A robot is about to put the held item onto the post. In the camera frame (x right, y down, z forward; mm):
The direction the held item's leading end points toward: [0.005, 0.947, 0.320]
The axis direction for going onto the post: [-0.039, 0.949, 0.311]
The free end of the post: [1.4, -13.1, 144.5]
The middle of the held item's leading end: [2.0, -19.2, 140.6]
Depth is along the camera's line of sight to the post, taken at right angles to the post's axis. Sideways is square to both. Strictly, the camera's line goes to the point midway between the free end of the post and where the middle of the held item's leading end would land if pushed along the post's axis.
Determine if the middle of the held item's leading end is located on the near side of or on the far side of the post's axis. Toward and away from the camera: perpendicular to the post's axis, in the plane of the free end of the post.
Near side

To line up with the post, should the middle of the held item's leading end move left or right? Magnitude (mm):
0 mm

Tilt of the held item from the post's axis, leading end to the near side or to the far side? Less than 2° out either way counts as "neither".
neither

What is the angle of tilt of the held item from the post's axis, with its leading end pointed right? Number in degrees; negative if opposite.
2.5
